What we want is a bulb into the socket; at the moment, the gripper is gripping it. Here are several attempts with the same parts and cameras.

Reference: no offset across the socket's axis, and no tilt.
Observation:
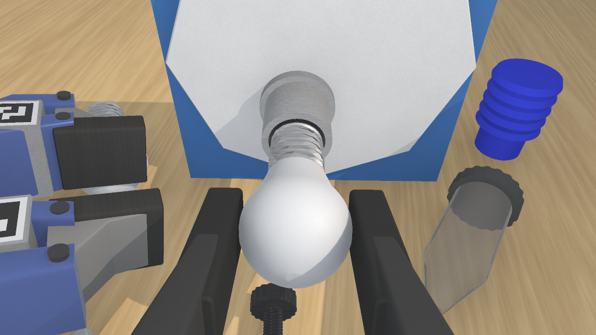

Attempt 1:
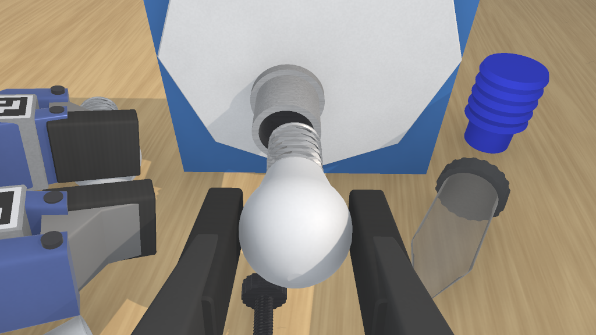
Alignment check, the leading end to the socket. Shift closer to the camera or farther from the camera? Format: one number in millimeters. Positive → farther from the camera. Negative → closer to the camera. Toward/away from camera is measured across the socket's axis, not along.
0
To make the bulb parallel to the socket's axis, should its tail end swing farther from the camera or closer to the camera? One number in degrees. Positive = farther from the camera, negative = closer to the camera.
0
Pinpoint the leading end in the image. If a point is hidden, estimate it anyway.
[294, 142]
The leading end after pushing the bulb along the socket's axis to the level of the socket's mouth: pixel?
[294, 134]

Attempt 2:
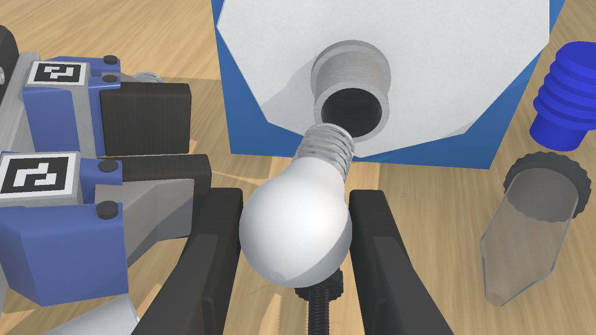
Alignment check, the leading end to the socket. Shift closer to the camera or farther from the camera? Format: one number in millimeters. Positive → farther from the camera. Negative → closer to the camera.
-10
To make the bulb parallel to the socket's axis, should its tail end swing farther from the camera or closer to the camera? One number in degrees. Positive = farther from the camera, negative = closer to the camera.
0
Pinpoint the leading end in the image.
[329, 143]
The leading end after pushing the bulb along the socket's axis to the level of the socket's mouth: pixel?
[329, 139]

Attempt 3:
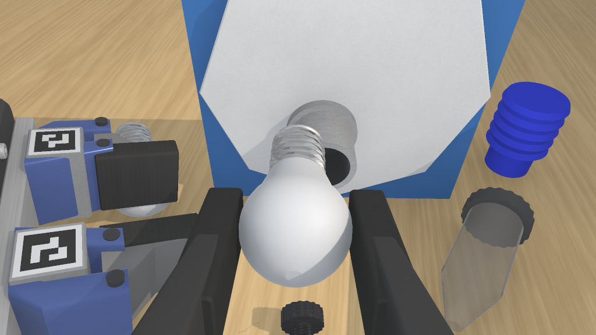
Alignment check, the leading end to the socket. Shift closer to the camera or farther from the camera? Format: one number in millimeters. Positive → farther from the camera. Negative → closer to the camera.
12
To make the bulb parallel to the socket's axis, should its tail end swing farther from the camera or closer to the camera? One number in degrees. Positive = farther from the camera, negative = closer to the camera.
2
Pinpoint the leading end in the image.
[298, 144]
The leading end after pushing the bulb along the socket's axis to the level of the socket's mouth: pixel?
[298, 142]

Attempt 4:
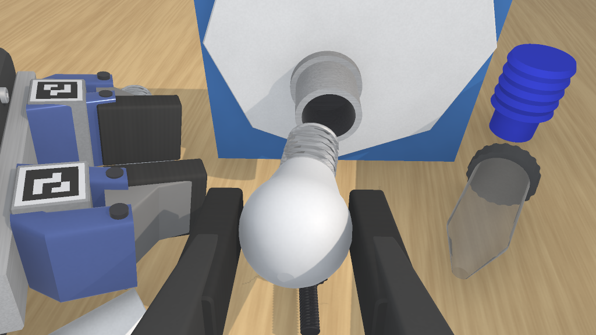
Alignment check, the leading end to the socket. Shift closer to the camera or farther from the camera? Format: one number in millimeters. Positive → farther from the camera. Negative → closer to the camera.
-1
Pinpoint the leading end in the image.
[313, 142]
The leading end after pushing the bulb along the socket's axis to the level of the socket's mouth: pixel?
[312, 120]

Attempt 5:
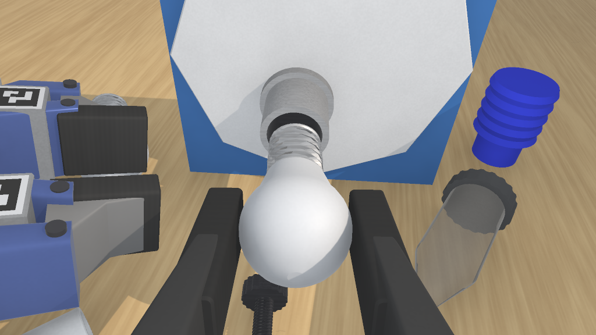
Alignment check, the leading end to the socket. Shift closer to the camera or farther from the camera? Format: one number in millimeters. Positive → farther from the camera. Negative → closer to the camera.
0
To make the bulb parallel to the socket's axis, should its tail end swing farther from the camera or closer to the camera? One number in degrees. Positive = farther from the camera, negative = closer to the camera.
0
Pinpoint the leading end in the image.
[294, 143]
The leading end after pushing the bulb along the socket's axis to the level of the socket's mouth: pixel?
[295, 136]

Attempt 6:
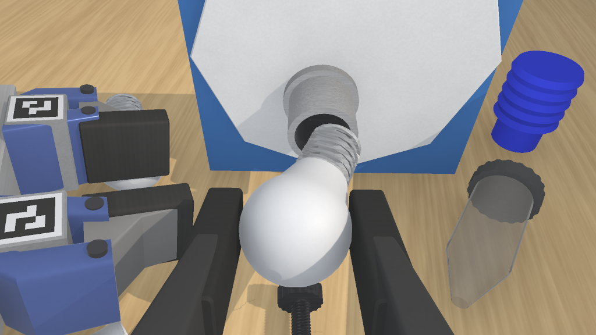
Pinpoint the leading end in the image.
[336, 144]
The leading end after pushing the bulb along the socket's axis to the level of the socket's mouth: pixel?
[335, 136]

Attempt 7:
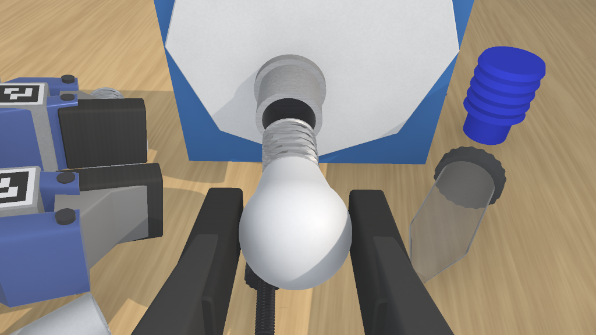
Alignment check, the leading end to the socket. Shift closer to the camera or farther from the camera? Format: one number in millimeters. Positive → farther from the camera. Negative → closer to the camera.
2
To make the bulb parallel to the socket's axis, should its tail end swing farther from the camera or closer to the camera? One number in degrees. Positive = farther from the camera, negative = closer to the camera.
-5
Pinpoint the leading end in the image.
[288, 137]
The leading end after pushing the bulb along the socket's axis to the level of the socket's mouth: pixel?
[289, 116]
